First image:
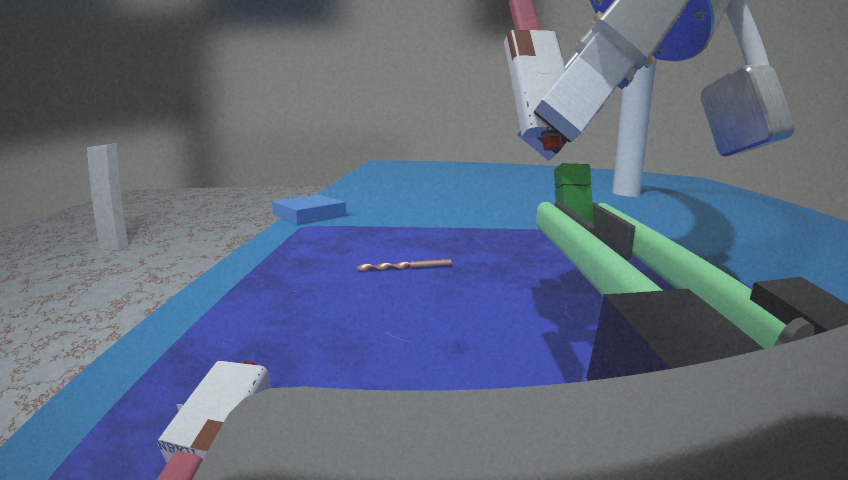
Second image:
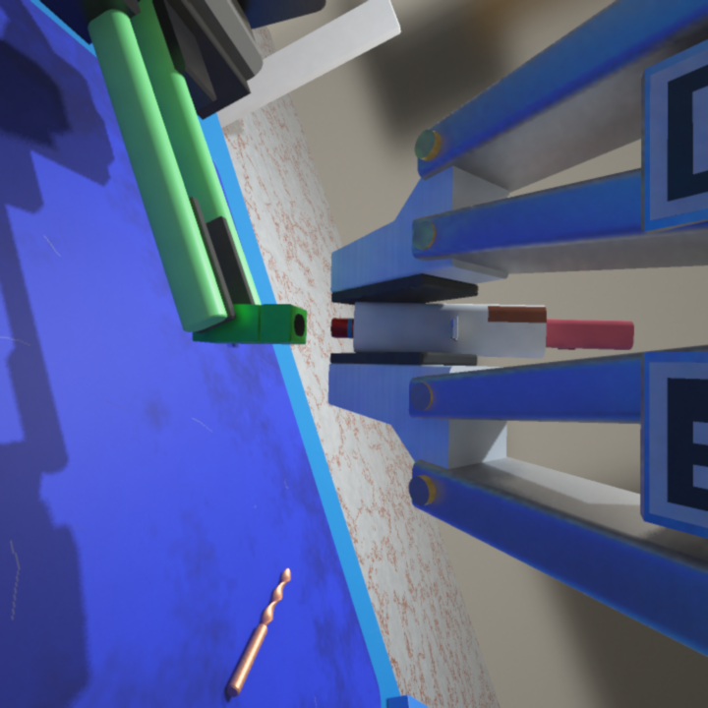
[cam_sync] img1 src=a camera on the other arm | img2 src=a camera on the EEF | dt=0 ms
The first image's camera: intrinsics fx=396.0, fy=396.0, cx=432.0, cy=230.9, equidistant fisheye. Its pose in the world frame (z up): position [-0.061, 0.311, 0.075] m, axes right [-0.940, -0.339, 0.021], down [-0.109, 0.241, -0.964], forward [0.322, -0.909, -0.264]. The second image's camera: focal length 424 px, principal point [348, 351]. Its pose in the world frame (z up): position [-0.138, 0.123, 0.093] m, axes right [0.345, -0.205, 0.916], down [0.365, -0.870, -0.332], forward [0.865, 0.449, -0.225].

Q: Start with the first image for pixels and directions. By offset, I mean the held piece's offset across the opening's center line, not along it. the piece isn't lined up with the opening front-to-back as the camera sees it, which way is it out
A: forward, toward the camera

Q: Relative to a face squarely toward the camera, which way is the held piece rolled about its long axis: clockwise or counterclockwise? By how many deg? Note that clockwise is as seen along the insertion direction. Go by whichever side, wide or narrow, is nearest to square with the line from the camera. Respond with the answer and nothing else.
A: counterclockwise, 23°
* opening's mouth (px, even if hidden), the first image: [571, 166]
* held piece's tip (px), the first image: [553, 148]
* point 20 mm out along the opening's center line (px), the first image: [566, 111]
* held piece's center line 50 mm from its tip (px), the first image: [527, 26]
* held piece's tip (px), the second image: [333, 327]
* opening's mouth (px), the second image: [299, 325]
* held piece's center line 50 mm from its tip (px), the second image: [558, 334]
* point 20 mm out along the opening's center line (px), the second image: [388, 325]
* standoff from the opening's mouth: 6.0 mm
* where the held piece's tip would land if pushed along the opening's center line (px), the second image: [308, 327]
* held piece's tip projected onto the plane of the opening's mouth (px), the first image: [554, 165]
